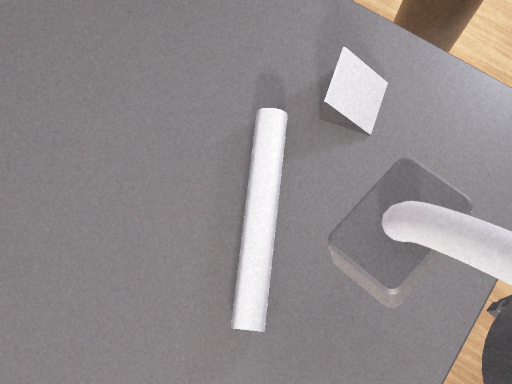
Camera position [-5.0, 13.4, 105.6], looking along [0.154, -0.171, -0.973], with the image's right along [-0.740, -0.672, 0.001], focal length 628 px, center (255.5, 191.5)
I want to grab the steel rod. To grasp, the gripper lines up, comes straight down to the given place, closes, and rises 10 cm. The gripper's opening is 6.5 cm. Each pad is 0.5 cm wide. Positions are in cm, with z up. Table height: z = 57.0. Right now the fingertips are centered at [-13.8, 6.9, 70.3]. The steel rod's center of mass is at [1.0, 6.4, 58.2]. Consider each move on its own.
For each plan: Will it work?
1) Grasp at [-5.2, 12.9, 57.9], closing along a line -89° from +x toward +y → No.
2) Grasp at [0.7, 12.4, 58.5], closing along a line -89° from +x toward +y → No.
